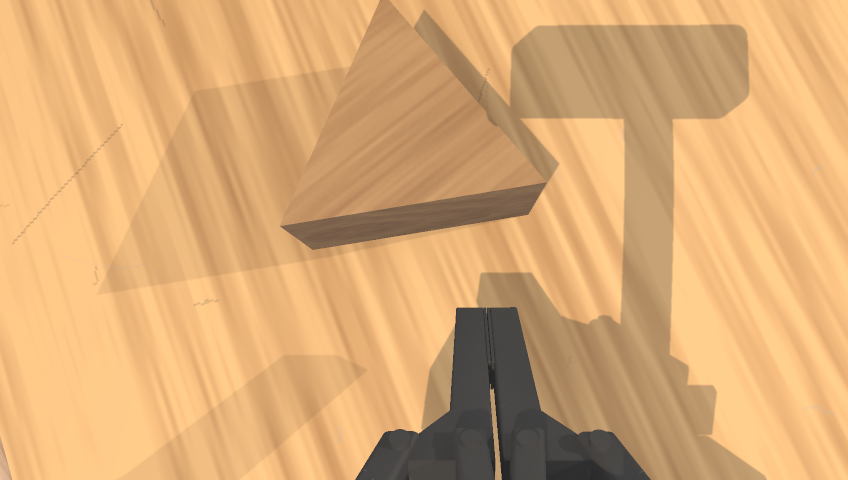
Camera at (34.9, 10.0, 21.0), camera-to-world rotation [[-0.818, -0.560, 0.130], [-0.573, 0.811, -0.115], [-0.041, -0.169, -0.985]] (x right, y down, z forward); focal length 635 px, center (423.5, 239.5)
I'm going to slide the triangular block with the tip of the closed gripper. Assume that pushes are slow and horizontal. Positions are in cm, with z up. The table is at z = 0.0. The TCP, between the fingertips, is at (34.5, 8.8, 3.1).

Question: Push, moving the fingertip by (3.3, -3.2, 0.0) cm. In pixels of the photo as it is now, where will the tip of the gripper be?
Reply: (453, 166)

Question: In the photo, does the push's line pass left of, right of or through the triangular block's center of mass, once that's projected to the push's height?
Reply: Right of it

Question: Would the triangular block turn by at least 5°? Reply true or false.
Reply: true

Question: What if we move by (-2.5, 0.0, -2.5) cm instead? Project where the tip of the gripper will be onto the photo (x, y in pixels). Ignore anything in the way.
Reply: (548, 370)
